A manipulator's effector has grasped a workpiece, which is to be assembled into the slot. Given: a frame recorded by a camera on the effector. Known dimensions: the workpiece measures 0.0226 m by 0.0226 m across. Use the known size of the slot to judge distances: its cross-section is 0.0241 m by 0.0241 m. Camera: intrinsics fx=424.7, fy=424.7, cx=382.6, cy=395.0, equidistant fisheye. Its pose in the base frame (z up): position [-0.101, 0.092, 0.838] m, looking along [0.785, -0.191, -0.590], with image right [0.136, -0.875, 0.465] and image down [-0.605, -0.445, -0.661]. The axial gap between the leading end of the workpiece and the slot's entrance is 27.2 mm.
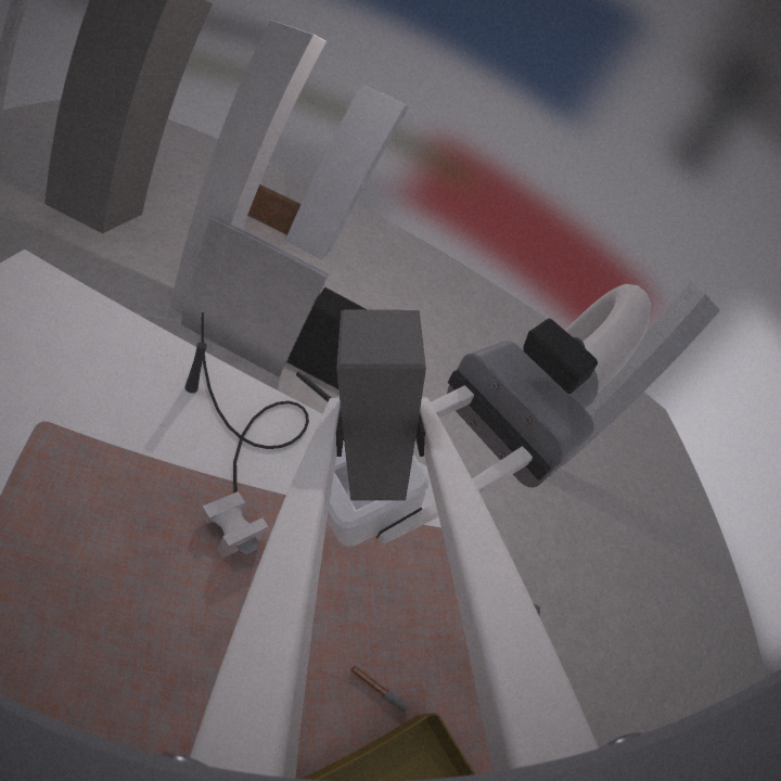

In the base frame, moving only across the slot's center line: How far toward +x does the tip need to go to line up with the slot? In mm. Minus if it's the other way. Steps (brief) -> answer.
Move to the right ≈ -5.2 mm, along [0.13, -0.90, 0.43]
Move away from the viewer ≈ 12.3 mm, along [0.96, 0.22, 0.18]
x: -5.2 × 0.13 + 12.3 × 0.96 = 11.1 mm
So: 11.1
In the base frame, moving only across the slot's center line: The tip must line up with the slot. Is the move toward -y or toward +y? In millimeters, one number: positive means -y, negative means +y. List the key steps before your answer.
Move to the right ≈ -5.2 mm, along [0.13, -0.90, 0.43]
Move away from the viewer ≈ 12.3 mm, along [0.96, 0.22, 0.18]
y: -5.2 × -0.9 + 12.3 × 0.22 = 7.4 mm
So: -7.4
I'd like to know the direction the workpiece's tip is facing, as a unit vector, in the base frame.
[0.24, -0.41, -0.88]
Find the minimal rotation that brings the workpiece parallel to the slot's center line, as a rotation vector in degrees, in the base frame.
[1, -1, 1]
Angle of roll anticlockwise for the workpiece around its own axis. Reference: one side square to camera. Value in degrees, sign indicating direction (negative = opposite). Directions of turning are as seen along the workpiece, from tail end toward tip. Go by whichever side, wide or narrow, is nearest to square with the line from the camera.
2
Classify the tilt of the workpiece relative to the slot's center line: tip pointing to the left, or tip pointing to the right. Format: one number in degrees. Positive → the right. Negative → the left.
1
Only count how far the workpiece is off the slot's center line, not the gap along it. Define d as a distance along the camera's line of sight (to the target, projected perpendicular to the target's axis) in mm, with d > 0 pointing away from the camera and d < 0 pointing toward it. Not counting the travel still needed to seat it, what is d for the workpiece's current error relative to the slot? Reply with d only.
-12.3
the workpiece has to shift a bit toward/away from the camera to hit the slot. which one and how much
away, 12.3 mm
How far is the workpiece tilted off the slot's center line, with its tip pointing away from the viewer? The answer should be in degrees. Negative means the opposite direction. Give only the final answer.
-1
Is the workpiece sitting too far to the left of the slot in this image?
No
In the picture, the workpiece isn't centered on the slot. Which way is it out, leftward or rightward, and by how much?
Rightward, 5.2 mm
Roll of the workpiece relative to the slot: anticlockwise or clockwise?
clockwise
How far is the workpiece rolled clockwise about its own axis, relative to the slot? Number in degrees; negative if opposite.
29
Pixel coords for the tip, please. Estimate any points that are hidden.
(377, 477)
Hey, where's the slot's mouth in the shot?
(366, 478)
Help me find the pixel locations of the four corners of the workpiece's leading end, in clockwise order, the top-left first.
(353, 456), (401, 456), (403, 499), (352, 499)
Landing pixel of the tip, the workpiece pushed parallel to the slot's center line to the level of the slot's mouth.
(376, 501)
